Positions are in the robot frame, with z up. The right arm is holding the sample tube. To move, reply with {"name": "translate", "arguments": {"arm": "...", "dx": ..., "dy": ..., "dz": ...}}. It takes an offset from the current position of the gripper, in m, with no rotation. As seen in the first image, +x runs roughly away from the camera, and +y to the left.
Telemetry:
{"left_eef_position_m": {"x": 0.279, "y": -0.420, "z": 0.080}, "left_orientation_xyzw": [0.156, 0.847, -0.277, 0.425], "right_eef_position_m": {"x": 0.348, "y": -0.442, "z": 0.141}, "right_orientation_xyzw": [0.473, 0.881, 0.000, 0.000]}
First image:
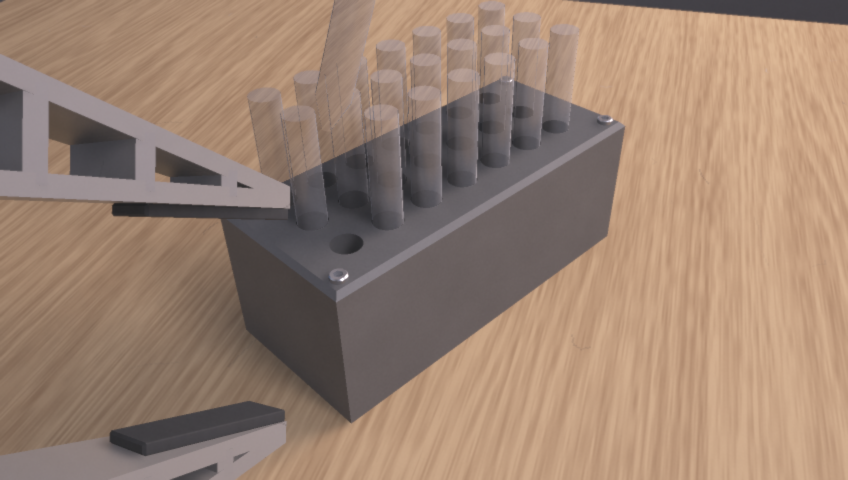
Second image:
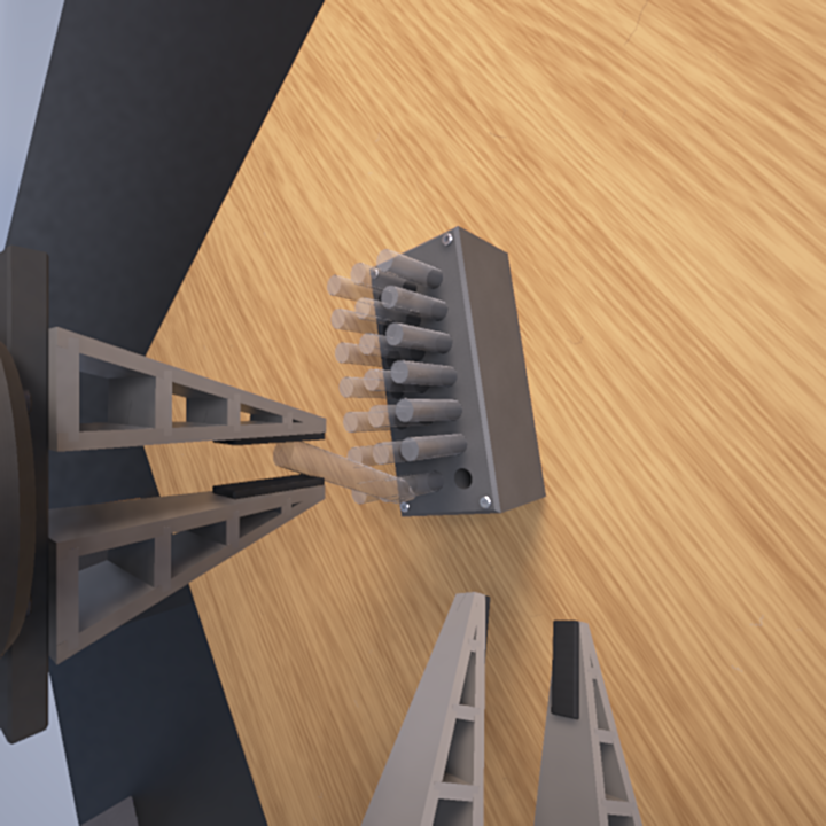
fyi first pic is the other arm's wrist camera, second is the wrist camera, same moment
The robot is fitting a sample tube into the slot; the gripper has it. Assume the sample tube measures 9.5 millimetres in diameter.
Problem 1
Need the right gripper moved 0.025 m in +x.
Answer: {"name": "translate", "arguments": {"arm": "right", "dx": 0.025, "dy": 0.000, "dz": 0.000}}
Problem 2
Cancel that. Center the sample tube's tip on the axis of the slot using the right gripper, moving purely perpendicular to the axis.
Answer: {"name": "translate", "arguments": {"arm": "right", "dx": 0.002, "dy": -0.002, "dz": 0.000}}
